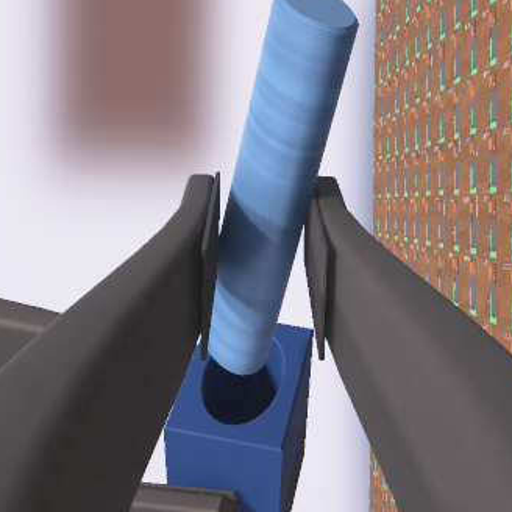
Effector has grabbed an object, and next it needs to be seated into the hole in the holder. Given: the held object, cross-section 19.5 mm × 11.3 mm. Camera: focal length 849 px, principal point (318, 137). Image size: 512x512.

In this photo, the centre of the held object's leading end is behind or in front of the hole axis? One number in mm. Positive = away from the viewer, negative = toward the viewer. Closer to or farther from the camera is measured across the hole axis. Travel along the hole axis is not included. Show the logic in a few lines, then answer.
Leading end at (233, 336), hole at (244, 374)
Gap along the axis ≈ 15.9 mm
Pushed straight in, it lands at (233, 400)
Its miss has a component of 26.4 px toward the viewer
Scale that way ≈ 4.38 px/mm
Offset = 26.4 / 4.38 = 6.0 mm
Final answer: -6.0
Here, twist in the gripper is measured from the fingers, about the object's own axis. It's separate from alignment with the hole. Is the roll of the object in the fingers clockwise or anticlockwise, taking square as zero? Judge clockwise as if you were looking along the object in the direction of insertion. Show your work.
Across its leading end, its midline runs from (204, 335) to (262, 337)
Square in the fingers, that would run from (204, 332) to (262, 341)
So it's rolled about 11° anticlockwise
Final answer: anticlockwise
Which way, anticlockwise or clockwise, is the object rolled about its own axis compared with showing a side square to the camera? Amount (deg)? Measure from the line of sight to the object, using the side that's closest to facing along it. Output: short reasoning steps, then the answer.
Across its leading end, its midline runs from (204, 335) to (262, 337)
Square to the camera, that would run from (205, 329) to (262, 343)
So it's rolled about 18° anticlockwise
Final answer: 18° anticlockwise
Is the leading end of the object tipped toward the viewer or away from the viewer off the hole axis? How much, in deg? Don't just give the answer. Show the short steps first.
If it were straight, the object would be seen about 44° from end-on
It's seen about 51° from end-on
Its tail end leans 51 - 44 = 7° away from the viewer, so its leading end points toward the viewer
Final answer: 7° toward
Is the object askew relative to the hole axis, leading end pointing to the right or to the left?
left
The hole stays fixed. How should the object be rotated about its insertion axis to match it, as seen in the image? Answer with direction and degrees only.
clockwise 23 degrees
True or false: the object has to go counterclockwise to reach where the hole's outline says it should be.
False.
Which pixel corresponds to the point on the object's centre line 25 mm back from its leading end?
(265, 211)
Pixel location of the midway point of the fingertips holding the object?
(262, 214)
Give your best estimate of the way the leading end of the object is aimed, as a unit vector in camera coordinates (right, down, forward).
[-0.24, 0.88, 0.42]
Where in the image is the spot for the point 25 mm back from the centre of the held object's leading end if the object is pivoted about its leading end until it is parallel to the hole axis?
(234, 218)
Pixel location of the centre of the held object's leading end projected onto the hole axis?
(244, 310)
